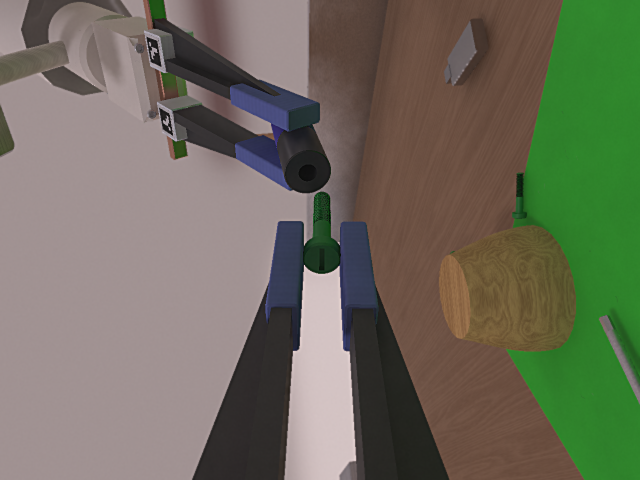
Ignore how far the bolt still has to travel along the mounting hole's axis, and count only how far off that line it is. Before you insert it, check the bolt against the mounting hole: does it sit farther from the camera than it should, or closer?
Farther
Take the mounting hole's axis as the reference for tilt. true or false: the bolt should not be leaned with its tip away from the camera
true
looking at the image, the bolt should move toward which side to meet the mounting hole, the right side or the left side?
the left side
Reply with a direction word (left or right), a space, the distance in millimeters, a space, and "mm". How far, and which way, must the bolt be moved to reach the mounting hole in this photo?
left 1.7 mm
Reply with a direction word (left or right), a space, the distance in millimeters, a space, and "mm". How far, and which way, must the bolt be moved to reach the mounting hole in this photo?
left 1.7 mm
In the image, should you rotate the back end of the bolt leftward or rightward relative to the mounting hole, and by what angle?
Rightward, 10°
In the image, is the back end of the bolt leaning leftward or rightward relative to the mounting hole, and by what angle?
Leftward, 10°
